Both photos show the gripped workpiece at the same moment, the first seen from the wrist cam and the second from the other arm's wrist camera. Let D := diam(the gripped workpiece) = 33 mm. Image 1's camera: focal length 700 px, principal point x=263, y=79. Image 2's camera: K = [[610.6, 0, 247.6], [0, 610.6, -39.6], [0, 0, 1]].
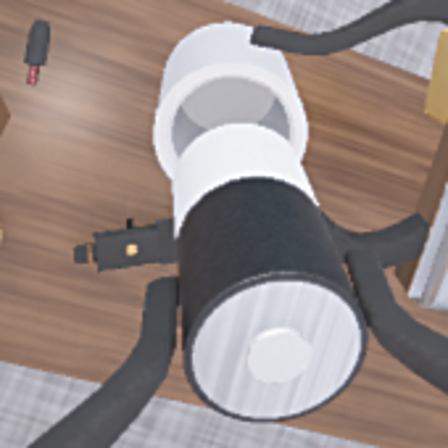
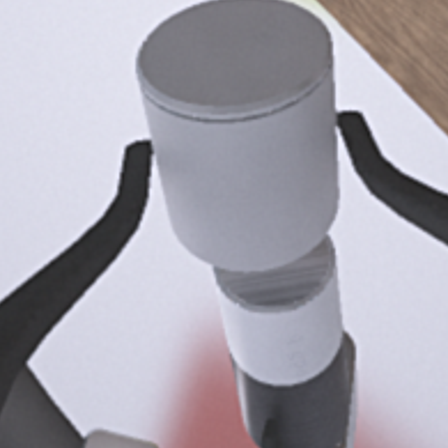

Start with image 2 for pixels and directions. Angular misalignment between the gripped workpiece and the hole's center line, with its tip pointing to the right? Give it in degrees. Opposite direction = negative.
-1
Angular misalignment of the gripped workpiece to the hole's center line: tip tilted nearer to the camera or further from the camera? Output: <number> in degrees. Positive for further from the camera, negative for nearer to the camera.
5
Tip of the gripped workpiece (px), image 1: x=237, y=182
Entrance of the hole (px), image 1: x=231, y=135
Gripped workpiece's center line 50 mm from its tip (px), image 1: x=268, y=311
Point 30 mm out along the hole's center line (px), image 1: x=235, y=184
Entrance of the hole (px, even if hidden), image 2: x=253, y=193
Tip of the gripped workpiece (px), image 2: x=273, y=255
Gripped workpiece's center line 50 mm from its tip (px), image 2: x=292, y=379
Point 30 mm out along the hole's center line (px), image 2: x=263, y=271
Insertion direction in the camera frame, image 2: [-0.10, -0.89, -0.45]
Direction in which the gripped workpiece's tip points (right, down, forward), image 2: [-0.13, -0.92, -0.38]
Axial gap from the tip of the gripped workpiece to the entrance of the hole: 21.9 mm
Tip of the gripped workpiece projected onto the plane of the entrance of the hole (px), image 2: x=266, y=197
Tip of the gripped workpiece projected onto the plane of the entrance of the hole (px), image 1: x=234, y=146
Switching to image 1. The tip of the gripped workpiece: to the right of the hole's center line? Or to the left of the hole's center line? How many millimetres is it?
Right, 0.7 mm
